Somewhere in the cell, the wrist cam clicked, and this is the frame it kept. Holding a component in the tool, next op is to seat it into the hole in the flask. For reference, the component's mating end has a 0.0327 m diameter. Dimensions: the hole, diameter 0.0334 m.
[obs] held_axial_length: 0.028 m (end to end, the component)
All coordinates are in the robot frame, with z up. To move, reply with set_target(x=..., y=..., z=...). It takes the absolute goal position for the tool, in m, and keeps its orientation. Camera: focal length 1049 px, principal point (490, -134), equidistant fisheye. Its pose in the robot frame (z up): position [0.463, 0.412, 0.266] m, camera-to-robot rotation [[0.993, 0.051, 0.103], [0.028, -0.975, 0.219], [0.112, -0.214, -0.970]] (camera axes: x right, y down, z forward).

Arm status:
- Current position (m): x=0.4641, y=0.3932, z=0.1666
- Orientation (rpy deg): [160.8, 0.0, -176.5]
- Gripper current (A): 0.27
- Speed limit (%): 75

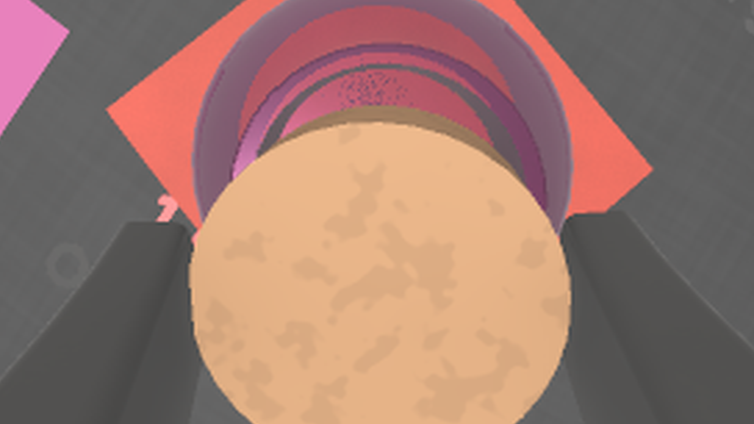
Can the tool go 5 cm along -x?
set_target(x=0.4141, y=0.3932, z=0.1666)
